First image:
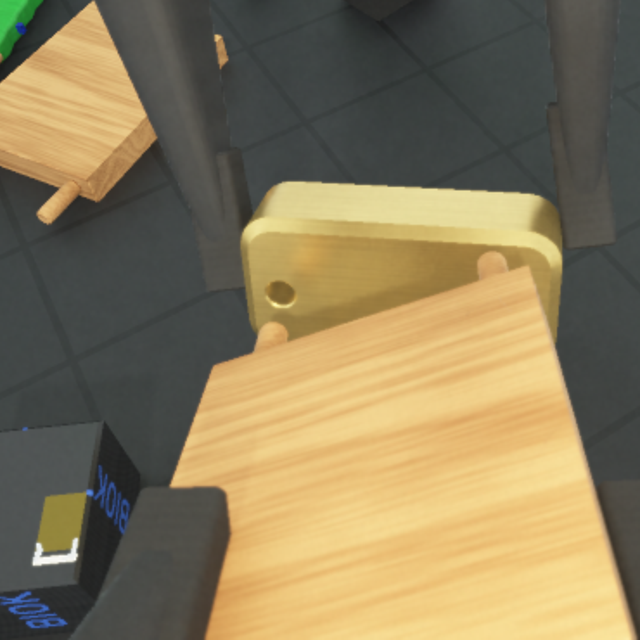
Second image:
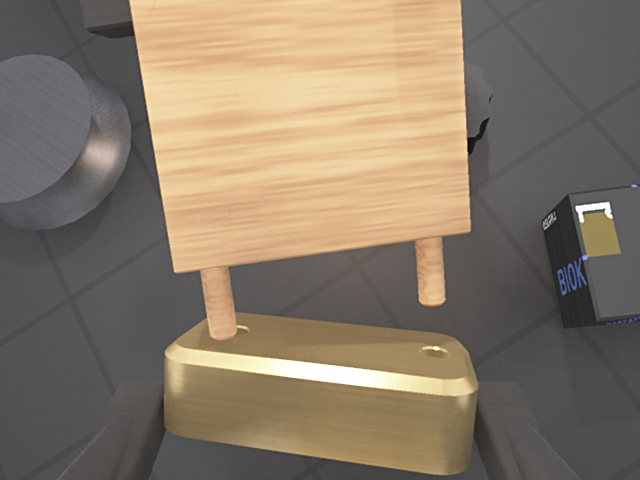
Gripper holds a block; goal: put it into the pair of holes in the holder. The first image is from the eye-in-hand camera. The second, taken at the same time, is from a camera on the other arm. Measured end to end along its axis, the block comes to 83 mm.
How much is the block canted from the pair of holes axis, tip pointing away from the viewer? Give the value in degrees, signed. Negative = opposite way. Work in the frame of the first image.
+7
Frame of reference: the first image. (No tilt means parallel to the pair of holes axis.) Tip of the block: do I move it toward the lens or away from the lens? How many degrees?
Toward the lens, 7°
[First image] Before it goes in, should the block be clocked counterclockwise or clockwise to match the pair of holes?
clockwise
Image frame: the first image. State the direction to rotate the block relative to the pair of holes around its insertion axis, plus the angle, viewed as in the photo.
clockwise, 19°
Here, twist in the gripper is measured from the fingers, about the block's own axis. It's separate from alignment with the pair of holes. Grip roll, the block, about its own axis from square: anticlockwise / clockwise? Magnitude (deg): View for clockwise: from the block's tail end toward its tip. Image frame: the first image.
anticlockwise, 19°
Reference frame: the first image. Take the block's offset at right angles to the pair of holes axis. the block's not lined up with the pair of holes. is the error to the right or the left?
to the left
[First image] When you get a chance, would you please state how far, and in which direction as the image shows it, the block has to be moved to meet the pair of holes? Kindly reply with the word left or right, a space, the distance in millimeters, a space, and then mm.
right 1.4 mm
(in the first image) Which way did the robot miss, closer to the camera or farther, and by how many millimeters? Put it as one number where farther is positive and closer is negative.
-4.3 mm
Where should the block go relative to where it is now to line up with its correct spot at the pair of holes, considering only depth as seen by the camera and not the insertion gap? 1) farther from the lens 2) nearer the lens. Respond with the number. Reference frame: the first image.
1
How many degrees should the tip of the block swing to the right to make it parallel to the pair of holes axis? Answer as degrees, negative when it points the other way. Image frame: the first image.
+6
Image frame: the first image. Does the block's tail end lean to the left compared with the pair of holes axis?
no
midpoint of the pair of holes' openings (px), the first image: [388, 301]
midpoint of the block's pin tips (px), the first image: [381, 298]
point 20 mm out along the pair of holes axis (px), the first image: [368, 370]
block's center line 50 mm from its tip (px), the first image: [370, 496]
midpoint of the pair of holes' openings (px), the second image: [331, 340]
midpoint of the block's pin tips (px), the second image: [331, 318]
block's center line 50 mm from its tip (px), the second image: [302, 40]
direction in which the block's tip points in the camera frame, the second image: [0.10, 0.97, 0.20]
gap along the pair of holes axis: 5.8 mm
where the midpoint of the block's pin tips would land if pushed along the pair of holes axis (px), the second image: [329, 348]
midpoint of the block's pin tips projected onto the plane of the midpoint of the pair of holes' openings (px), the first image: [386, 280]
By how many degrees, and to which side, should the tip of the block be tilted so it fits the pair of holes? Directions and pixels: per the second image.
9° to the left
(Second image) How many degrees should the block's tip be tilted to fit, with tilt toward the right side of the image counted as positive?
-9°
